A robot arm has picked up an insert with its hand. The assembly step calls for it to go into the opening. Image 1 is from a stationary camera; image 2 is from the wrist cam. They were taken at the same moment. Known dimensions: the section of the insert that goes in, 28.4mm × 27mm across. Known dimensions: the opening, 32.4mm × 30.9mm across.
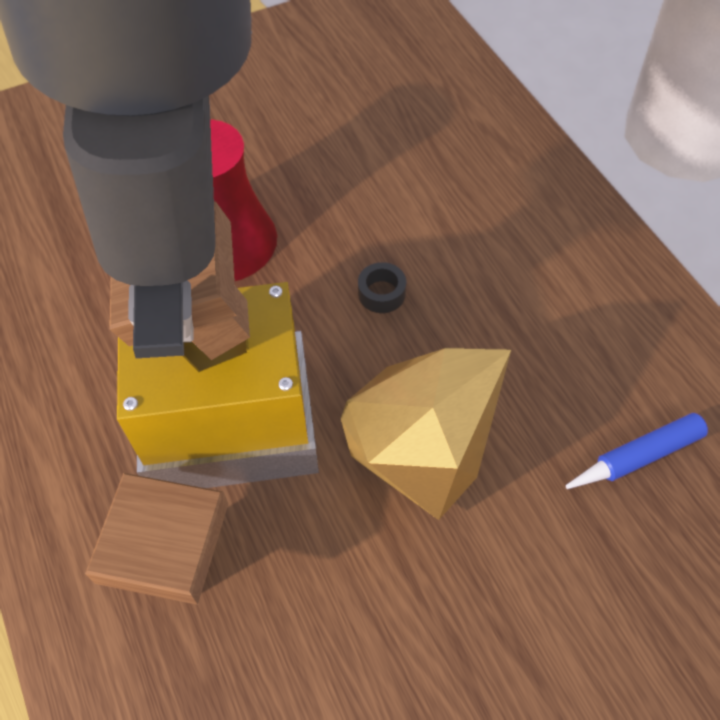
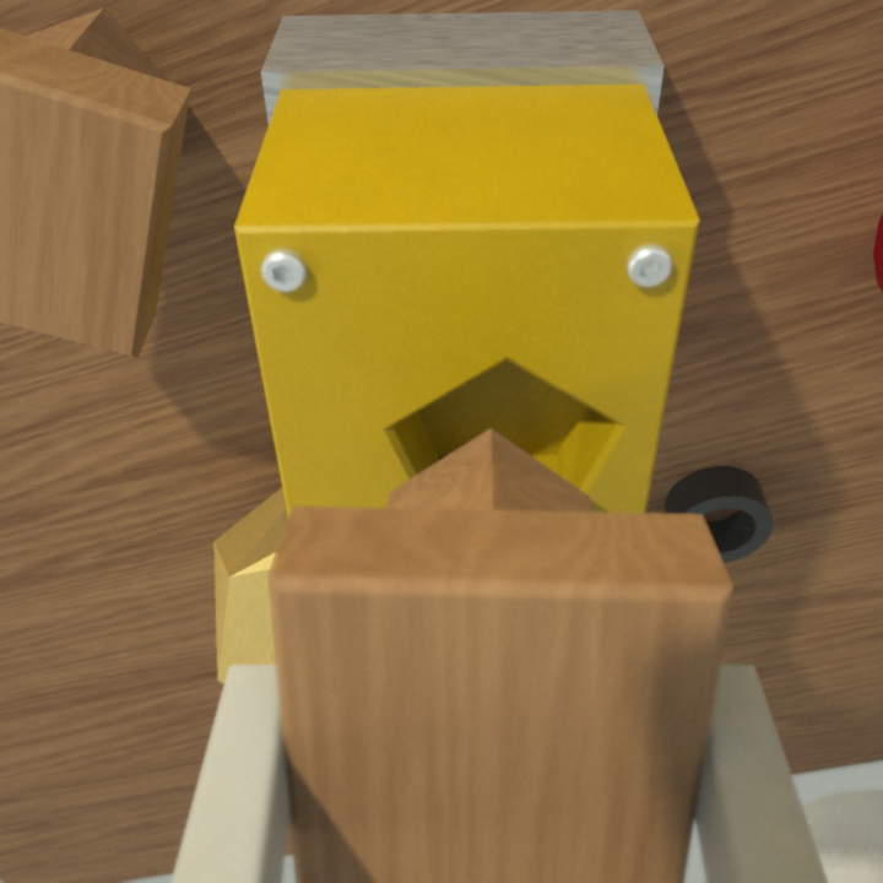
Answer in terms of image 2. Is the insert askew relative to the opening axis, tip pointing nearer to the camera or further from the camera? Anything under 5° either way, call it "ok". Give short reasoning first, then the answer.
If it were straight, the insert would be seen about 47° from end-on
It's seen about 30° from end-on
Its tail end leans 47 - 30 = 17° nearer to the camera, so its tip points further from the camera
So: further
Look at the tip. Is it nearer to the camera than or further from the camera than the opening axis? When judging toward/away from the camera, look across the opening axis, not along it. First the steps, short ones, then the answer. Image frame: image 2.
Image 2: tip at (488, 522), opening at (503, 456)
Image 1: tip at (220, 326), opening at (211, 334)
Let g be the gap along the axis, d the offset away from image 2's camera, and s the offset to the right in image 2
s ≈ -2.8 mm
In image 2 it looks 9.3 mm out along the axis: 0.68 g + 0.73 d + 0.01 s = 9.3
In image 1 it looks 4.5 mm across the axis (right is positive): 0.99 d + 0.13 s = 4.5
Solving: g = 8.4 mm, d = 4.9 mm
So: further
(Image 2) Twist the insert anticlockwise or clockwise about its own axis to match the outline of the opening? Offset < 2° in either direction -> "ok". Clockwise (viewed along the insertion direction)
ok
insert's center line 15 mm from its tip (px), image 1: (203, 307)
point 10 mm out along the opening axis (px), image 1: (207, 320)
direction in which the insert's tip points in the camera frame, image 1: [0.29, 0.44, 0.85]
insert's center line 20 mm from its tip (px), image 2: (489, 603)
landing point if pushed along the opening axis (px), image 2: (486, 481)
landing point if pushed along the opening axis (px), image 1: (223, 338)
